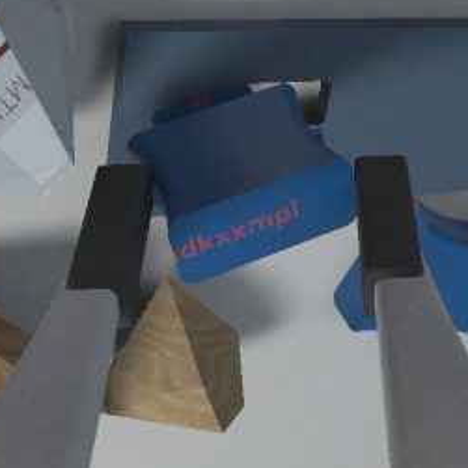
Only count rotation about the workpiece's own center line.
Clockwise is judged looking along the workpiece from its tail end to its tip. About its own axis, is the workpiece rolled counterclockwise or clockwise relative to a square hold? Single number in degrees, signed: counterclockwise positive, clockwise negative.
7

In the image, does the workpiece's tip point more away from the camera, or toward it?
away

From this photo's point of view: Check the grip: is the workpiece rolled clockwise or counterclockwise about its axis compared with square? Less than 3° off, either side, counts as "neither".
counterclockwise
